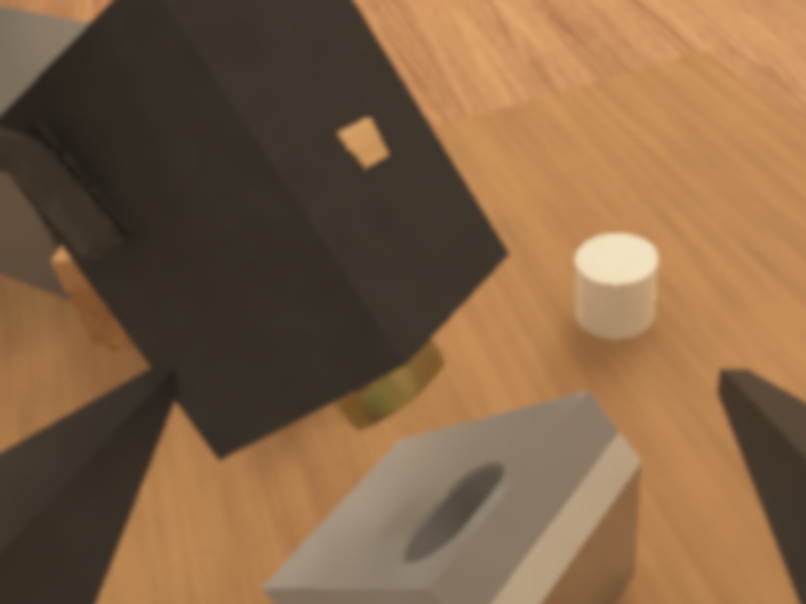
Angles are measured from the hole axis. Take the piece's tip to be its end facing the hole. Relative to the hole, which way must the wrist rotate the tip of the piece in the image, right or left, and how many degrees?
Right, 5.1 degrees

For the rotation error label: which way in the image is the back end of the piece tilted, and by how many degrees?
Right, 5.1°

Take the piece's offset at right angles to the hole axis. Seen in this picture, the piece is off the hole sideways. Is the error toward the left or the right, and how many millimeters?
Toward the right, 7.4 mm

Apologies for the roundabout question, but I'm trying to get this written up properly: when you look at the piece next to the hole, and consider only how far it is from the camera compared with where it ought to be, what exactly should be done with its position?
Move it closer to the camera

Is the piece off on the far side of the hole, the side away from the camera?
Yes
